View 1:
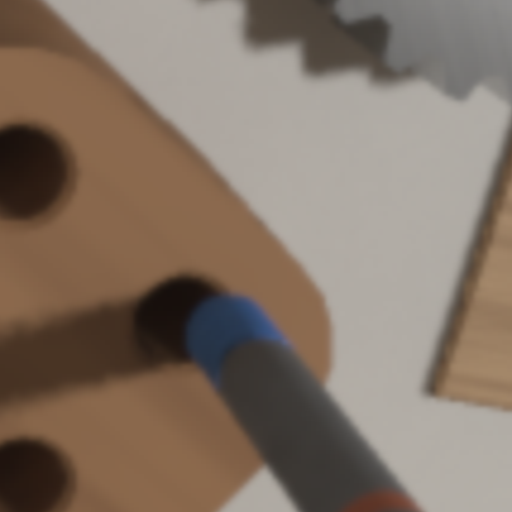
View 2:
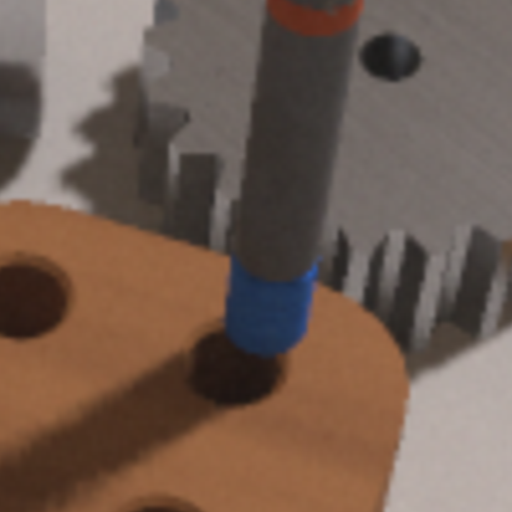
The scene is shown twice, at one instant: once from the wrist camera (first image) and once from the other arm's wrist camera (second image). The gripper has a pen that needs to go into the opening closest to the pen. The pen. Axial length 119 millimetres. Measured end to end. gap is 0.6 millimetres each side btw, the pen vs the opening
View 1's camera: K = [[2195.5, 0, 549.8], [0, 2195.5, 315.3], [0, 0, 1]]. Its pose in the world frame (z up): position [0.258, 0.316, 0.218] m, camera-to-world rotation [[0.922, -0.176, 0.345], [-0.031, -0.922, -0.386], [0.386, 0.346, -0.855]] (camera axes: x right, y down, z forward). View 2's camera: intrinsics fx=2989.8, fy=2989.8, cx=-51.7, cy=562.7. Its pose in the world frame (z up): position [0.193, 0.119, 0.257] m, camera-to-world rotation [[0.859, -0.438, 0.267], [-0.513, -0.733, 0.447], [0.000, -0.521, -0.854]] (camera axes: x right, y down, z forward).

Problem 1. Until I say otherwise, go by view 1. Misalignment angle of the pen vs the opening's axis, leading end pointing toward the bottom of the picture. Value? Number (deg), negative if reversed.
0
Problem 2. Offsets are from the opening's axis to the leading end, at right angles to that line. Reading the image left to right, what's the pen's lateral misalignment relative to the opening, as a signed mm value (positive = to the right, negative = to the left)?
+3.0 mm
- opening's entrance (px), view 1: (182, 323)
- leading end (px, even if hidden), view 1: (224, 329)
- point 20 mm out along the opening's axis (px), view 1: (241, 408)
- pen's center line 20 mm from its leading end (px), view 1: (287, 415)
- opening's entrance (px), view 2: (233, 362)
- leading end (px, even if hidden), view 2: (264, 327)
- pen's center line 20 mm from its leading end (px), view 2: (285, 187)
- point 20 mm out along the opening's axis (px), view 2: (252, 225)
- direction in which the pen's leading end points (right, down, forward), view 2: [0.00, 0.52, 0.85]
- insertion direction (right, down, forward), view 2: [0.00, 0.52, 0.85]
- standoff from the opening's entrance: 3.1 mm
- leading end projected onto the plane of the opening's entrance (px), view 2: (261, 347)
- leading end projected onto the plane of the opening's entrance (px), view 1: (215, 317)
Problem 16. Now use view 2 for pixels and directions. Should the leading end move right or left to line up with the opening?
left
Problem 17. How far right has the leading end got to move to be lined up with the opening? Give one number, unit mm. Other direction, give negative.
-2.3
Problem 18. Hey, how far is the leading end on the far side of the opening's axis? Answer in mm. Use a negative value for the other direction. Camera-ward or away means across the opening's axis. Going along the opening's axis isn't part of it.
+2.0
